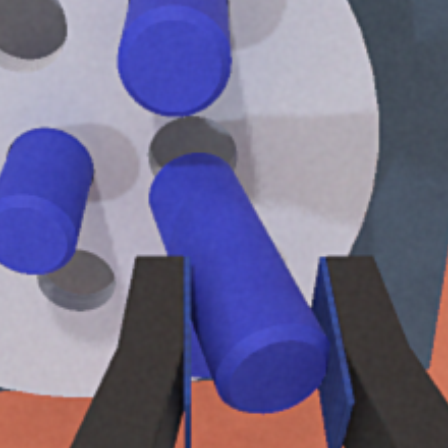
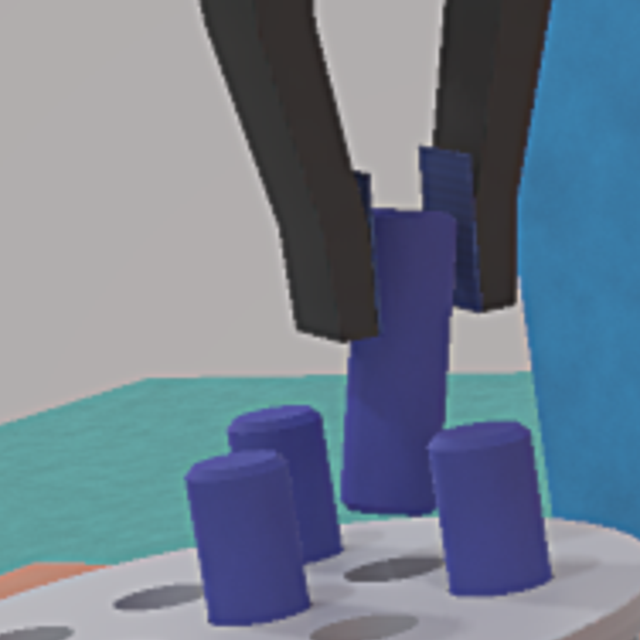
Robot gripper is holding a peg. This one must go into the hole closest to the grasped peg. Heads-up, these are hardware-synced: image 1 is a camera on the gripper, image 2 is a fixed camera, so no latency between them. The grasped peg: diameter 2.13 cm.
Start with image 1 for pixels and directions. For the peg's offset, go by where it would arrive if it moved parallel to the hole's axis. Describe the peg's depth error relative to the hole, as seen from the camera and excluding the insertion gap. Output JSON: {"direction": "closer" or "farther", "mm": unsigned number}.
{"direction": "farther", "mm": 2}

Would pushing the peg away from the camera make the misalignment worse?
Yes

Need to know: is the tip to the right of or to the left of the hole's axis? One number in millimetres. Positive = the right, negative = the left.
0

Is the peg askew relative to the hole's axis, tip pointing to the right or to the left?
left
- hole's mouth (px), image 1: (192, 157)
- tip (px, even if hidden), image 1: (191, 189)
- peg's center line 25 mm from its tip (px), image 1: (219, 250)
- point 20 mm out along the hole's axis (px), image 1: (191, 200)
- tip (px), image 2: (389, 512)
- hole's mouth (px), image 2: (394, 569)
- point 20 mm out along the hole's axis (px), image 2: (380, 478)
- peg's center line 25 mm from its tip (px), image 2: (396, 394)
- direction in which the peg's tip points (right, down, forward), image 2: [-0.07, 0.99, 0.11]
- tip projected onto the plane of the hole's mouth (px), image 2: (398, 570)
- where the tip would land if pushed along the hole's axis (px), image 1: (192, 163)
